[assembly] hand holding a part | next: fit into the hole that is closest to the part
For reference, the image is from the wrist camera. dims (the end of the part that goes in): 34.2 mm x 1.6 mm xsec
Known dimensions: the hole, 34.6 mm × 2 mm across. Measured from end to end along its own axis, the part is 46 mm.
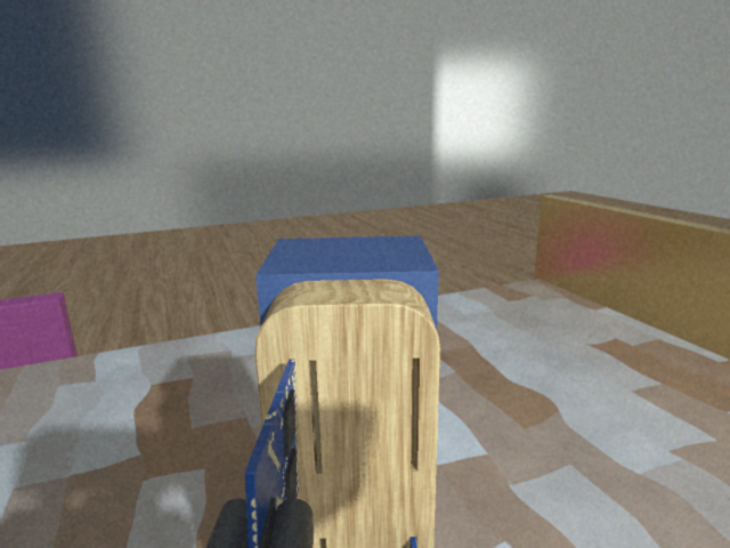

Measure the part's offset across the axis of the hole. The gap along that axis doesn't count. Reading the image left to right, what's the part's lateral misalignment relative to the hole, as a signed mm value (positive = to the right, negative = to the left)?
-5.1 mm

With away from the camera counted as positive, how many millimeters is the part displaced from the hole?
-2.9 mm

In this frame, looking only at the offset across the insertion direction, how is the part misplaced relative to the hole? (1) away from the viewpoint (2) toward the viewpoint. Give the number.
2

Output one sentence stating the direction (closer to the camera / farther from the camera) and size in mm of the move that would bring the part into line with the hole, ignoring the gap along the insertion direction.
Move it 2.9 mm farther from the camera.

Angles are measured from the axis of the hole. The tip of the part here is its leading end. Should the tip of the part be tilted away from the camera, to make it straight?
No

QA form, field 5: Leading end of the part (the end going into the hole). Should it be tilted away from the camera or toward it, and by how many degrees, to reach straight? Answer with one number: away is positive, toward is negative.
-8°
